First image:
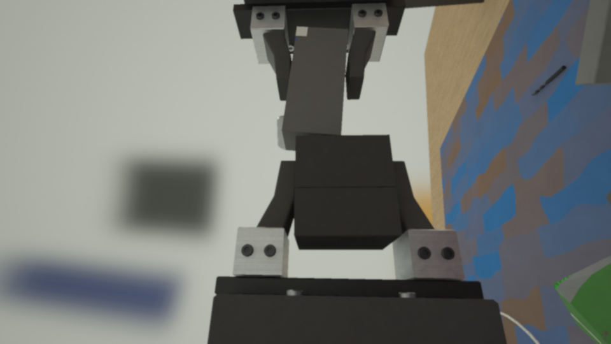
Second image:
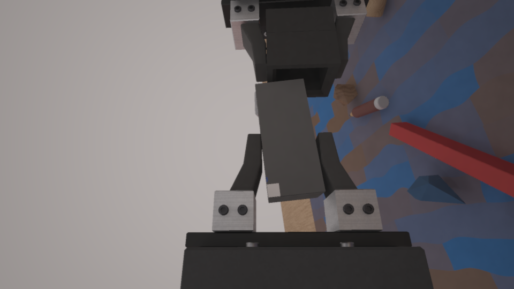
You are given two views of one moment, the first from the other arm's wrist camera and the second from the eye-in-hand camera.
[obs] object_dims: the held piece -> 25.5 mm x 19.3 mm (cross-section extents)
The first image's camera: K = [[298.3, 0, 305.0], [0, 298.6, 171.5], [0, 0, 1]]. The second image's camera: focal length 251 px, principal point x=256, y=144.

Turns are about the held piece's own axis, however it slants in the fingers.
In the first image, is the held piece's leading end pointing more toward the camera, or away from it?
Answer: toward
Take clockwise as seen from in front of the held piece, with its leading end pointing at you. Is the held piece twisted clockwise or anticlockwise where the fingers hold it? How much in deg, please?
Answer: 0°
